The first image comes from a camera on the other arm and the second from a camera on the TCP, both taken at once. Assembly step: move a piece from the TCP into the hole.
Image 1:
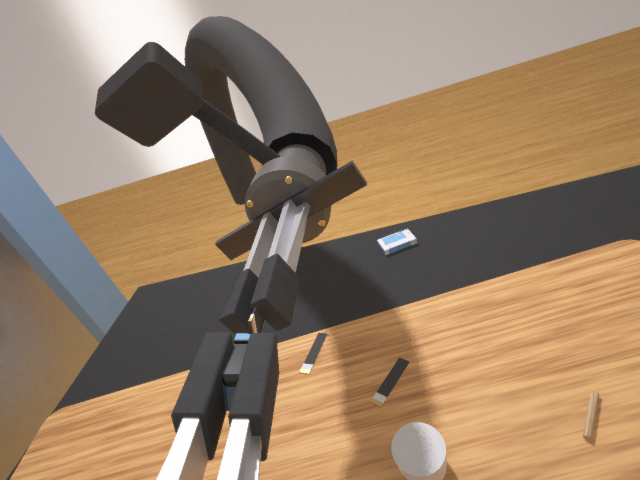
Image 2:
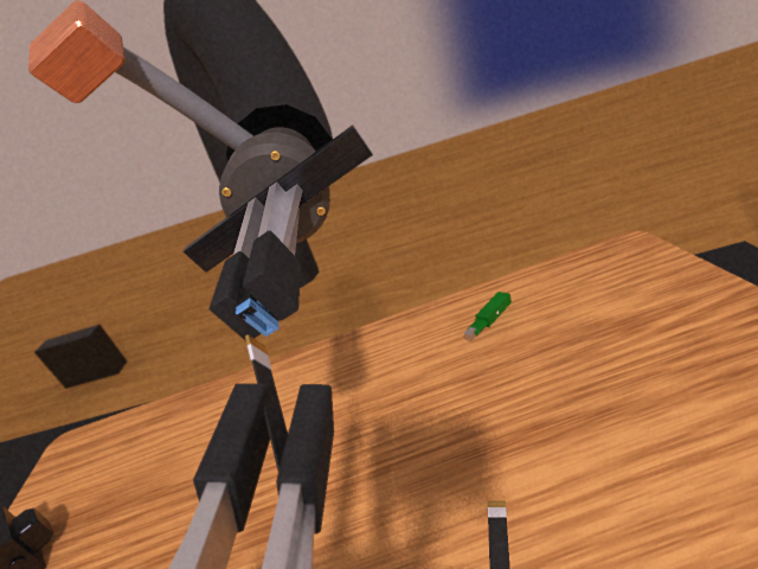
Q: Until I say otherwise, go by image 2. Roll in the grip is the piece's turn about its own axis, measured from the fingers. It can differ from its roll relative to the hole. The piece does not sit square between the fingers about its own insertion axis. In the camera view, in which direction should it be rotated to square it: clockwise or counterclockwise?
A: Clockwise
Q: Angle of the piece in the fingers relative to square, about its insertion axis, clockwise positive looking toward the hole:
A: -22°
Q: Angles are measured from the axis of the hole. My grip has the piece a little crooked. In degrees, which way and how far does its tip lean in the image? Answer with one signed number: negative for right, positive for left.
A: 13°
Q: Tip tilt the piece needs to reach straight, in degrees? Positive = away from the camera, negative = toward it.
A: +8°
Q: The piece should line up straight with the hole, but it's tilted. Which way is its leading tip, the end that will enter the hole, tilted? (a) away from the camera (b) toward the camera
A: b
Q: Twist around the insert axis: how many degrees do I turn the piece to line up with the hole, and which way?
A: 7°, counterclockwise
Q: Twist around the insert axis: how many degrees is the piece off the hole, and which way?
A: 7°, clockwise
